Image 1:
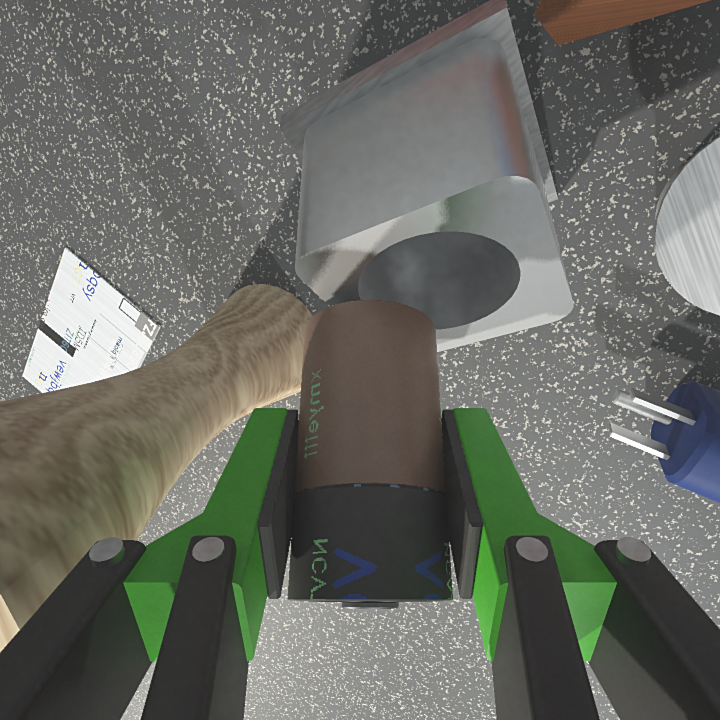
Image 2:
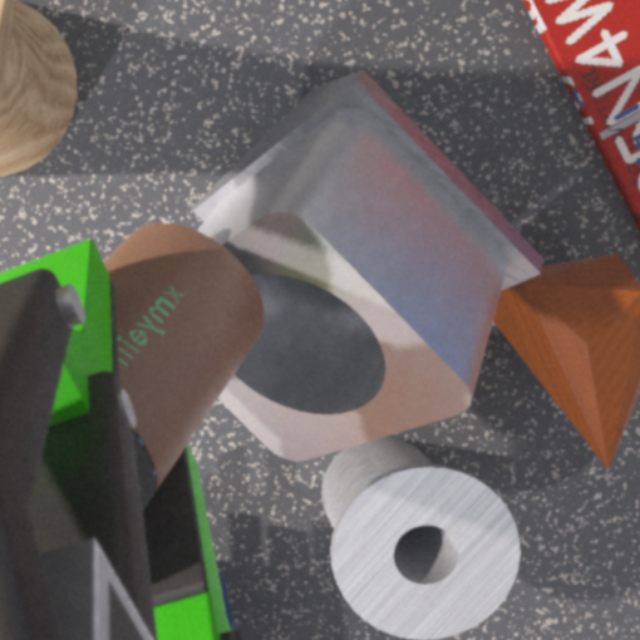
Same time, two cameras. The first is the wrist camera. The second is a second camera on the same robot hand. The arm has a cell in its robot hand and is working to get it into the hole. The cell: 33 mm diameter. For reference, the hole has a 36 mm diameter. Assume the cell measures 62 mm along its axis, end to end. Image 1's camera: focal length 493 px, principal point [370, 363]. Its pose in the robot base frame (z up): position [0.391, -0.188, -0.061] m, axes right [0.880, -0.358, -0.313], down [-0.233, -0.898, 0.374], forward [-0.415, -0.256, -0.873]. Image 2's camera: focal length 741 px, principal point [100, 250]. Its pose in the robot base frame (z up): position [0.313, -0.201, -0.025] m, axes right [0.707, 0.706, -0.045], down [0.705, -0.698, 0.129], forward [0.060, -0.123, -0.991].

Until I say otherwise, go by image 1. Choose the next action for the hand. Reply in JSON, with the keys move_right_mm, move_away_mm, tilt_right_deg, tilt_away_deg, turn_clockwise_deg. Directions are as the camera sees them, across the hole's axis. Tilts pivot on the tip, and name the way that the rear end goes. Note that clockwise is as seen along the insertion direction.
{"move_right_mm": 16.6, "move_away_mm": -15.6, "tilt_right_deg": 1, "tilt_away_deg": -3, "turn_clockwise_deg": 0}

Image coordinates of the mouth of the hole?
[437, 287]

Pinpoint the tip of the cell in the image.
[370, 333]

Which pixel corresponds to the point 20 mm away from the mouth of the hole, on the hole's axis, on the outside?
[445, 366]

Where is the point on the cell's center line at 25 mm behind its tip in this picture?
[370, 428]

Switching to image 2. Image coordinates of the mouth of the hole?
[291, 347]

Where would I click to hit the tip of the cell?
[189, 290]

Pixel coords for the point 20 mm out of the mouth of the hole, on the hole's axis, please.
[252, 420]

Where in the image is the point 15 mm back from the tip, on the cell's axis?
[150, 337]

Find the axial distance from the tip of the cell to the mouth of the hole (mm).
1.5

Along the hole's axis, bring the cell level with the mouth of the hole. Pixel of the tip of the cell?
[192, 286]

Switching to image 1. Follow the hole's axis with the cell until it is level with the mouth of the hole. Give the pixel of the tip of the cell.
[370, 328]
